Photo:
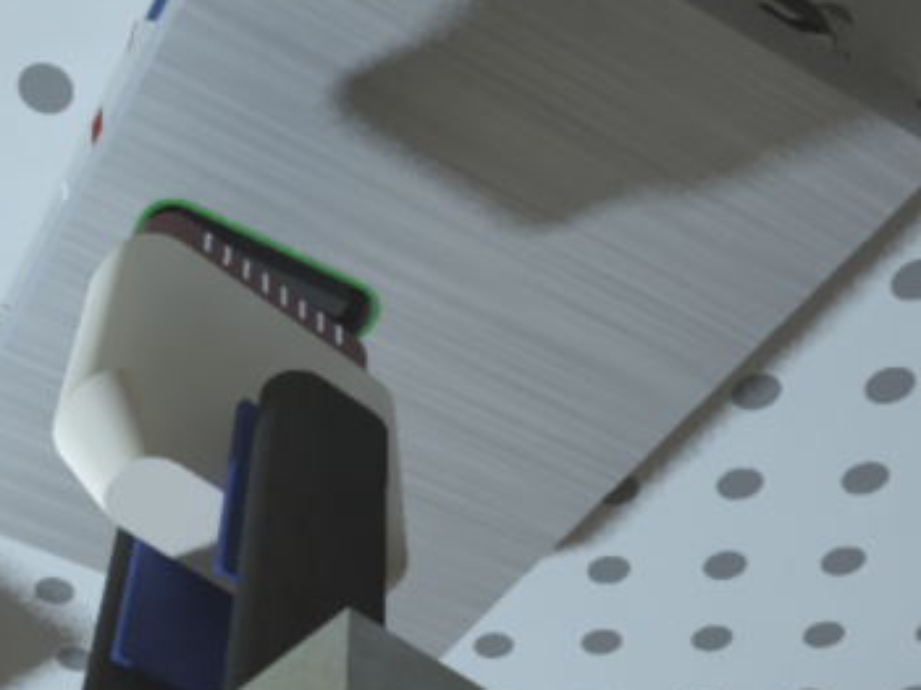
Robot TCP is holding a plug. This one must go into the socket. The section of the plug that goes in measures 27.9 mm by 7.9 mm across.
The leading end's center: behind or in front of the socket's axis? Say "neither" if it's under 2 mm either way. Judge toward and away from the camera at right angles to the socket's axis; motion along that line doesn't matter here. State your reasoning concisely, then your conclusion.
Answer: Leading end at (251, 305), socket at (258, 275)
Gap along the axis ≈ 14.4 mm
Pushed straight in, it lands at (257, 226)
Its miss has a component of 49.4 px toward the viewer
Scale that way ≈ 7.41 px/mm
Offset = 49.4 / 7.41 = 6.7 mm
Final answer: In front

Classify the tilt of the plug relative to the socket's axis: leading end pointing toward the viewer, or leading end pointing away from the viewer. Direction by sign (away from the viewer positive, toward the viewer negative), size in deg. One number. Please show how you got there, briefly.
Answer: Leading end at (251, 305)
10 mm back along its center line: (247, 357)
If it were straight, that would be at (246, 367)
The difference has a component of 9.3 px toward the viewer
At about 7.99 px/mm, that's 9.3 / 7.99 = 1.2 mm
Its back end leans asin(1.2 / 10) = 7° that way, so its leading end points away from the viewer
Final answer: 7

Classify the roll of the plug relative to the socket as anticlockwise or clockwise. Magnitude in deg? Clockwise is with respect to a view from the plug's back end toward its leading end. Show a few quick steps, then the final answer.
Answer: Across its leading end, its midline runs from (139, 227) to (355, 377)
Matched to the socket, that would run from (127, 245) to (368, 361)
So it's rolled about 10° clockwise
Final answer: Clockwise, 10°

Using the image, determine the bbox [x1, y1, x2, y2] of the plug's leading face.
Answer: [130, 211, 365, 391]

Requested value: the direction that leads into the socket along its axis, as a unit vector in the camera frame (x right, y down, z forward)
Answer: [0.04, -0.68, 0.73]

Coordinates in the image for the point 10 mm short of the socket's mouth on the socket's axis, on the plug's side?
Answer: (253, 329)
